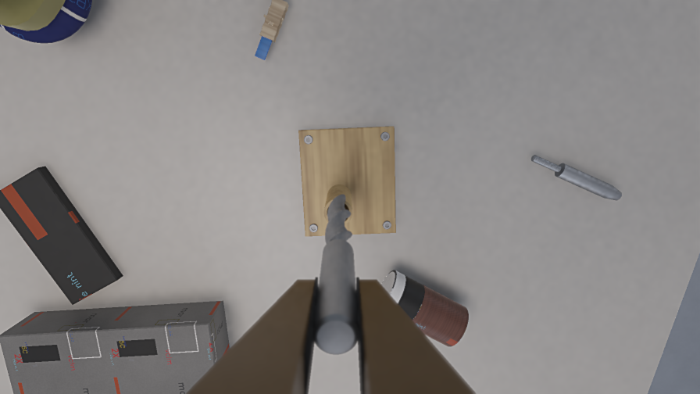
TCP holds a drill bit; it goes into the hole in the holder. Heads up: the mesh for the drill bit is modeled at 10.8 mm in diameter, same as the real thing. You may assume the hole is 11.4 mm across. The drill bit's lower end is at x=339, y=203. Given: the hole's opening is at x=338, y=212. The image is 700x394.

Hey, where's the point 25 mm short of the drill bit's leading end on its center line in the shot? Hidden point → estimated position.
x=339, y=219
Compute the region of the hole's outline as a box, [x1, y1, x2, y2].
[326, 201, 349, 223]
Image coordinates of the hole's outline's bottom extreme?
x=338, y=223
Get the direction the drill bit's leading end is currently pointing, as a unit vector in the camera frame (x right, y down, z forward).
[-0.01, -0.25, 0.97]
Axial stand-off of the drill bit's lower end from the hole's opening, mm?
Can't tell exactly when looking along the axis: probably 0 to 12 mm. A side view would settle it.
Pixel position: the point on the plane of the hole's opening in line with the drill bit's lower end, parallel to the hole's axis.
x=339, y=203
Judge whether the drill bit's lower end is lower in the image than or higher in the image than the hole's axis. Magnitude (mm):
4.7 mm higher
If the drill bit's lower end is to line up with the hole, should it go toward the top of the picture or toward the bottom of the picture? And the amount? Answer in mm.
4.7 mm down
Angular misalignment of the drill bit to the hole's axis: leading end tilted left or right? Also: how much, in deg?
0°
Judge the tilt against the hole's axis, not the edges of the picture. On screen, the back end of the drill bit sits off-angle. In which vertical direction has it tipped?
Down
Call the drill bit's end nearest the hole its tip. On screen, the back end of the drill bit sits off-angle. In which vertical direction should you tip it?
Up
